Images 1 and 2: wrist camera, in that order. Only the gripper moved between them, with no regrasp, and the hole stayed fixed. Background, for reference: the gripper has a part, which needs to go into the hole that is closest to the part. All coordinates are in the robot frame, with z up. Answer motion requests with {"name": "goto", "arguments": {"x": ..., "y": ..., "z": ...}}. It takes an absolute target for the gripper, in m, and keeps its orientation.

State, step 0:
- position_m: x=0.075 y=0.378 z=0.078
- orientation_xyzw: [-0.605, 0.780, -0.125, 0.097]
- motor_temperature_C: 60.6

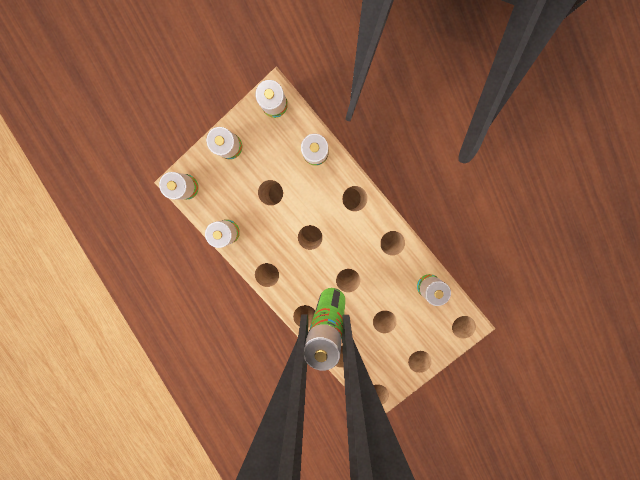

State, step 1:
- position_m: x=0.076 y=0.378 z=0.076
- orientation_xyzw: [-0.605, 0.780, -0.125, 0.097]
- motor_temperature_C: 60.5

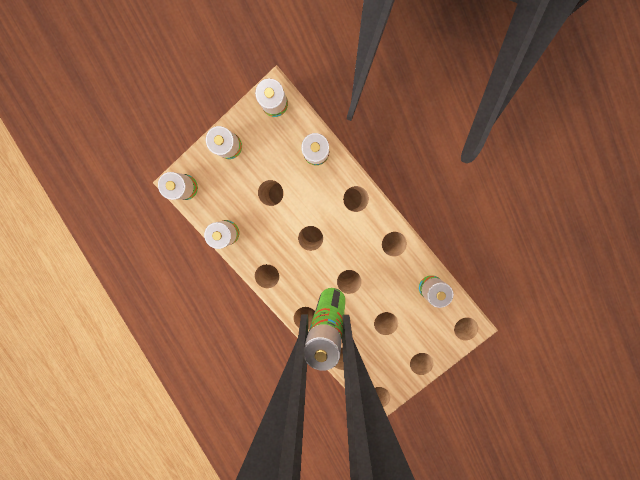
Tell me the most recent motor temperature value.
60.5 C
